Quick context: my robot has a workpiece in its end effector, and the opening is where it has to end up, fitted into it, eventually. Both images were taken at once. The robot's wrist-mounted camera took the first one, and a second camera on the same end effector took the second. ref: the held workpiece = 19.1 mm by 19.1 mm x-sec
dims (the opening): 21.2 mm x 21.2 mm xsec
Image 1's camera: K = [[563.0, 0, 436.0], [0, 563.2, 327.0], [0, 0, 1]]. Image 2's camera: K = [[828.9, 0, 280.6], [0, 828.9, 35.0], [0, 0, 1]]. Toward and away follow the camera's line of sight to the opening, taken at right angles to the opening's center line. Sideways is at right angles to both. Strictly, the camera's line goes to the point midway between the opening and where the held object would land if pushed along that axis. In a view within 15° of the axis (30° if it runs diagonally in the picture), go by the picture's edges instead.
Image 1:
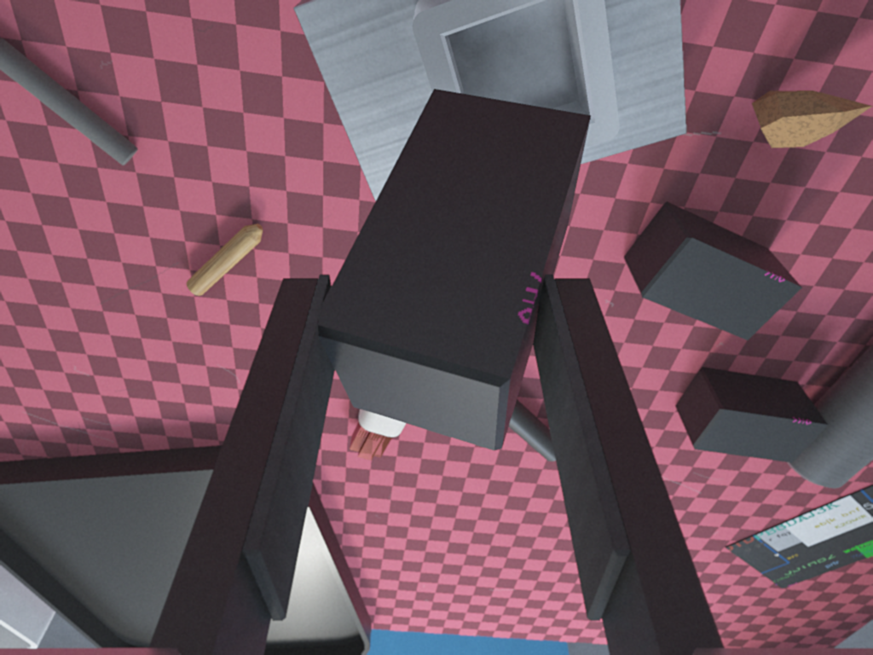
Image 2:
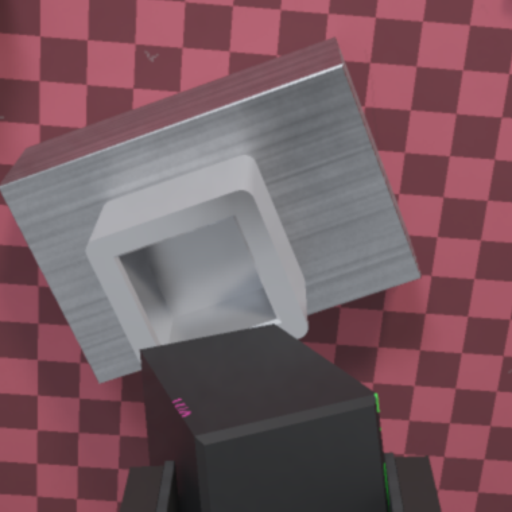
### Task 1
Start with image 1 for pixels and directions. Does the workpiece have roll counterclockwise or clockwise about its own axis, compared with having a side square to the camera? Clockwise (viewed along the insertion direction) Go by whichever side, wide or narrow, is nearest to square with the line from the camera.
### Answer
counterclockwise
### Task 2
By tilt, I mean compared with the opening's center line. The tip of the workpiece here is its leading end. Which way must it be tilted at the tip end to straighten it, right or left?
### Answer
left
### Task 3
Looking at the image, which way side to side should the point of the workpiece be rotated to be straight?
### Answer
Left
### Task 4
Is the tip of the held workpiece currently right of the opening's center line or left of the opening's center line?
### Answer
left
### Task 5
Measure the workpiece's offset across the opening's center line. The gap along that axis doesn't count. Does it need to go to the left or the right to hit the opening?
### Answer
right
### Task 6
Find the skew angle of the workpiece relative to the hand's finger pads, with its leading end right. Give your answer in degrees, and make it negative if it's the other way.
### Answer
19
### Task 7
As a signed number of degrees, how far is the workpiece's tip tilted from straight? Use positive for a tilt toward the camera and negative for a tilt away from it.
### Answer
+14°
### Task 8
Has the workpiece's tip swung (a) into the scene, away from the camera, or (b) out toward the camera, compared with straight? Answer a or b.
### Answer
b
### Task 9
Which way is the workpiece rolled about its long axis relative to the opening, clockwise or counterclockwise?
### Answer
clockwise
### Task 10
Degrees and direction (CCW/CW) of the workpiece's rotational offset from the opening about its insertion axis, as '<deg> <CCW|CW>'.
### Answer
18 CW
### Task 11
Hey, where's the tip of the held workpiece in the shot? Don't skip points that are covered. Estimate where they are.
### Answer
(508, 158)
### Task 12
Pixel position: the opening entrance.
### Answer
(521, 80)
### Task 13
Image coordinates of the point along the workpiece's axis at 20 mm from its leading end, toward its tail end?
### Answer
(462, 276)
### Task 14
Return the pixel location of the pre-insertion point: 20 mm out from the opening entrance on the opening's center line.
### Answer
(536, 119)
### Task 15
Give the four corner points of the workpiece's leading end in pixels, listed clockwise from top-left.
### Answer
(442, 90), (585, 115), (564, 216), (448, 192)
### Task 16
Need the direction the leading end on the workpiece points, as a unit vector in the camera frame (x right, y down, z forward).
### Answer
[0.33, -0.83, 0.46]
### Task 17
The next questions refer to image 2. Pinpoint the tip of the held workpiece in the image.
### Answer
(214, 405)
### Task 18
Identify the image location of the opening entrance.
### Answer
(198, 290)
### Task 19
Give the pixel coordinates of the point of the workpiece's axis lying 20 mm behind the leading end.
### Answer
(255, 458)
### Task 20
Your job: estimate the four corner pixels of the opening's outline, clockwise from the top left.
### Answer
(117, 258), (233, 219), (277, 320), (165, 357)
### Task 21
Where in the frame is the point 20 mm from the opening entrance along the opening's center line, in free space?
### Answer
(186, 365)
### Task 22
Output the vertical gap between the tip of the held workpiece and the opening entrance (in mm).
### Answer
30.8
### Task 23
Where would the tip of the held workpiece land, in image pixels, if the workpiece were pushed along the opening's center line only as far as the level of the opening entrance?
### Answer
(226, 280)
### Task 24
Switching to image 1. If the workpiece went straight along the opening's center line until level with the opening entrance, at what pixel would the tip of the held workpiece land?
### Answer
(491, 89)
